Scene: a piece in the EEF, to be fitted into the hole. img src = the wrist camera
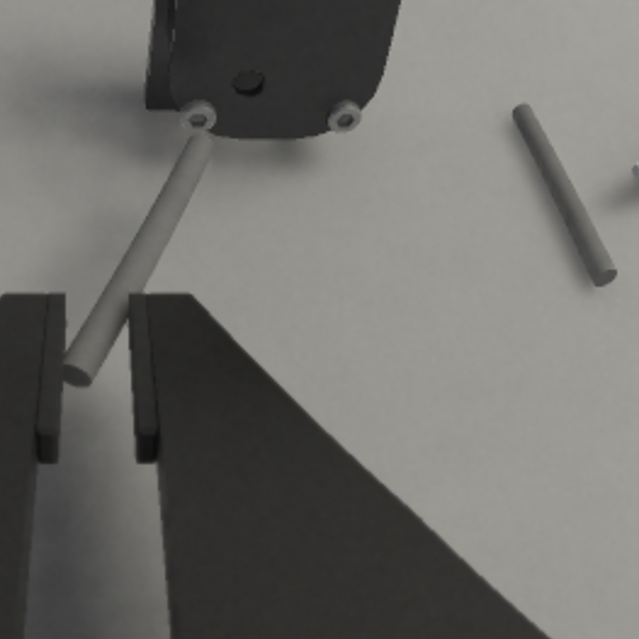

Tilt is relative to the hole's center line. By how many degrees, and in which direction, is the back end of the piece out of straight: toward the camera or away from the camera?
7°, toward the camera
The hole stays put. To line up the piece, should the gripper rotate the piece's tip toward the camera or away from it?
Rotate the tip 7° toward the camera.
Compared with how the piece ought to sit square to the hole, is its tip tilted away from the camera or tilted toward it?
Away from the camera
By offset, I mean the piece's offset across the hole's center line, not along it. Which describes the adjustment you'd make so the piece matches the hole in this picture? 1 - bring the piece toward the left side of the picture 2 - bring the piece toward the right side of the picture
2
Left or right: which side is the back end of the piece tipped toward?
Left
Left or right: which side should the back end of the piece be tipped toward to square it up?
Right
